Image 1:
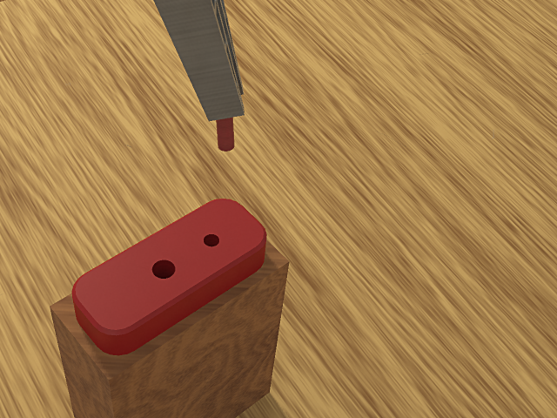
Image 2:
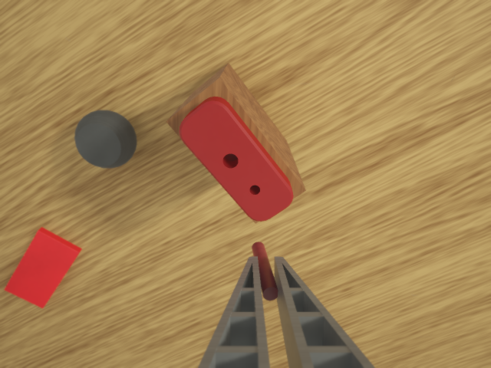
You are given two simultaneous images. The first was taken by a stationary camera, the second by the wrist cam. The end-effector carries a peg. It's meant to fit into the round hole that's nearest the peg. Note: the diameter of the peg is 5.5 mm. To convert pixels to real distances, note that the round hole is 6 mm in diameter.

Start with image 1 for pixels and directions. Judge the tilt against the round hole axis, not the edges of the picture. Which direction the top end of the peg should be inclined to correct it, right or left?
It should be inclined to the right.
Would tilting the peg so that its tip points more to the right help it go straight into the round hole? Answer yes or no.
no
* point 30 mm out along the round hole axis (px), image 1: (213, 186)
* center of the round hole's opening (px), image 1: (211, 240)
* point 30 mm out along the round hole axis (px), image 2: (256, 216)
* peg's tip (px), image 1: (226, 146)
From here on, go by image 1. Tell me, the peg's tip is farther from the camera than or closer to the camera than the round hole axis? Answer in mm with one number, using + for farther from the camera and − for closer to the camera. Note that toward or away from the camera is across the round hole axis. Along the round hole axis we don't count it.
0.3
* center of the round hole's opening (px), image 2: (254, 190)
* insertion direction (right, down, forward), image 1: [-0.08, 0.65, 0.75]
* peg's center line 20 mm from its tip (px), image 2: (265, 274)
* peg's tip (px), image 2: (258, 247)
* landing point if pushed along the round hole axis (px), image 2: (255, 196)
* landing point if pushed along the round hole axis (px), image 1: (221, 240)
